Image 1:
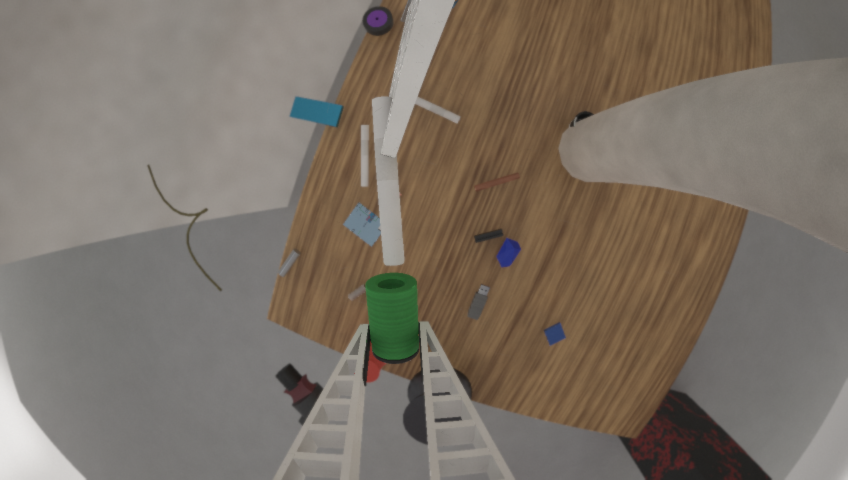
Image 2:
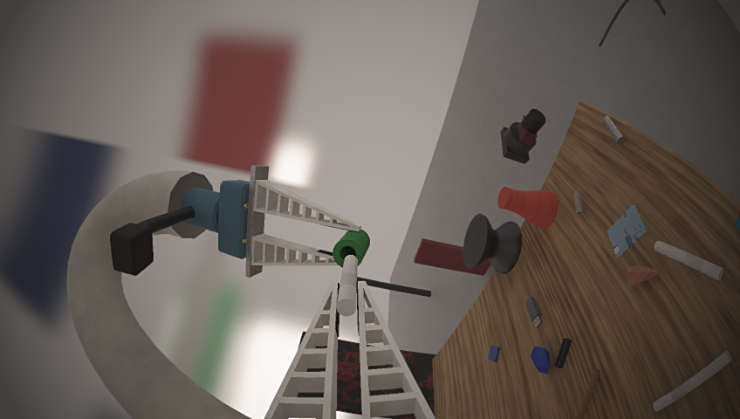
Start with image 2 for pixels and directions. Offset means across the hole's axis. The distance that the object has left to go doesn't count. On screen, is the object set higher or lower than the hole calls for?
lower
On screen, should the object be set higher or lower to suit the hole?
higher
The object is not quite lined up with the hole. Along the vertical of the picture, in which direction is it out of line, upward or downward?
Downward
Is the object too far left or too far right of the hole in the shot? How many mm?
Right, 3.8 mm
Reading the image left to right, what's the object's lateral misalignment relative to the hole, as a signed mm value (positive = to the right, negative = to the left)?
+3.8 mm
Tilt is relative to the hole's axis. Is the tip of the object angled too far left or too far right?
Too far left
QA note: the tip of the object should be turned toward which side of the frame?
Right
